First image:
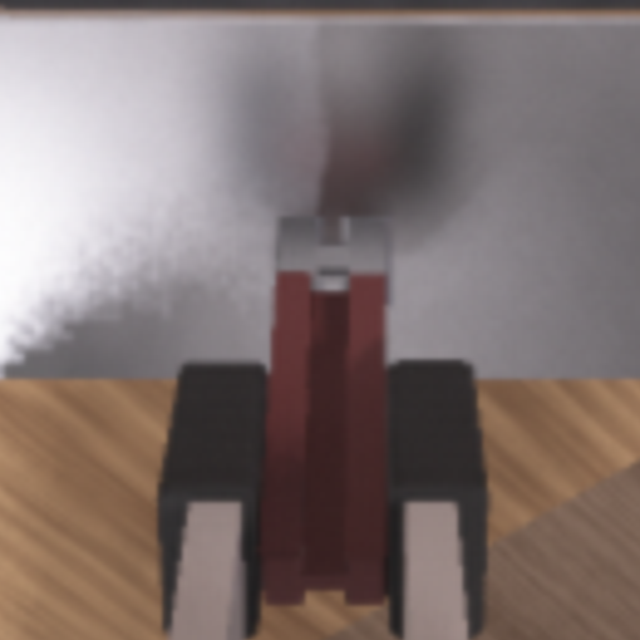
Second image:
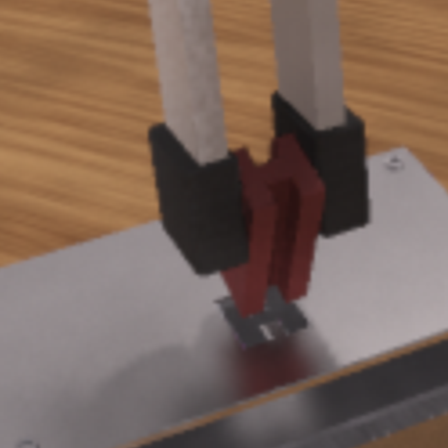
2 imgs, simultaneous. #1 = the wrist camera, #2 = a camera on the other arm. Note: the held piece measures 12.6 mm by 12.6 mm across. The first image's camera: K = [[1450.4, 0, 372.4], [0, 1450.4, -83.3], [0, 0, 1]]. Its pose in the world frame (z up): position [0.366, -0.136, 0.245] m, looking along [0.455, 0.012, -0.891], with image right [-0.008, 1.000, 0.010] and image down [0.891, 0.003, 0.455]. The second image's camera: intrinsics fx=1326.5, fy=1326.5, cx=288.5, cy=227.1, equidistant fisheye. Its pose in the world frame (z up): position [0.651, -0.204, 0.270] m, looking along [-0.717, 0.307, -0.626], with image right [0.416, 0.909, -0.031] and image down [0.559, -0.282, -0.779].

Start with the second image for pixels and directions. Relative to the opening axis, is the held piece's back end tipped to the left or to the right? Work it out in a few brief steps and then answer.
Tip at (260, 280)
30 mm back along its center line: (273, 179)
If it were straight, that would be at (252, 144)
The difference has a component of 18.2 px to the right
At about 6.12 px/mm, that's 18.2 / 6.12 = 3.0 mm
Its back end leans asin(3.0 / 30) = 6° that way, so its tip points to the left
=> right
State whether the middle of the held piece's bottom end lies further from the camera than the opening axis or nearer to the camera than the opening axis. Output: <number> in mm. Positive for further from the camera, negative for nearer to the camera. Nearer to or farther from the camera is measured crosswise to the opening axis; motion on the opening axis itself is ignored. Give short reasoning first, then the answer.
The second image: tip at (260, 280), opening at (264, 312)
The first image: tip at (331, 299), opening at (332, 263)
Let g be the gap along the axis, d the offset away from the second image's camera, and s the offset to the right in the second image
s ≈ -0.3 mm
In the second image it looks 5.7 mm out along the axis: 0.74 g + 0.67 d = 5.7
In the first image it looks 4.0 mm out along the axis: 0.65 g - 0.71 d + 0.26 s = 4.0
Solving: g = 7.1 mm, d = 0.7 mm
=> 0.7
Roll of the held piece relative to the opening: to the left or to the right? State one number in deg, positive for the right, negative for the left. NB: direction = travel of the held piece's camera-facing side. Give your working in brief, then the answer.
Across its tip, its midline runs from (230, 290) to (290, 271)
Matched to the opening, that would run from (230, 290) to (290, 271)
So it's rolled about 0°
=> 0
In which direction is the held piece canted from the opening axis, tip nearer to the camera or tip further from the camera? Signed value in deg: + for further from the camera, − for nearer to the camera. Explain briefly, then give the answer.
Tip at (260, 280)
30 mm back along its center line: (273, 179)
If it were straight, that would be at (252, 144)
The difference has a component of 29.6 px nearer to the camera
At about 3.58 px/mm, that's 29.6 / 3.58 = 8.3 mm
Its back end leans asin(8.3 / 30) = 16° that way, so its tip points further from the camera
=> 16
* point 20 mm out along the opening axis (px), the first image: (329, 385)
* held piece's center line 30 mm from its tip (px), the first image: (324, 557)
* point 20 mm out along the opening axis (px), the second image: (259, 227)
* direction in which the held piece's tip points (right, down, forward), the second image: [-0.08, 0.58, 0.81]
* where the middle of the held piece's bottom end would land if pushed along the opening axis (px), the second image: (262, 310)
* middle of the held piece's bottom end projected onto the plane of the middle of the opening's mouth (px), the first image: (332, 258)
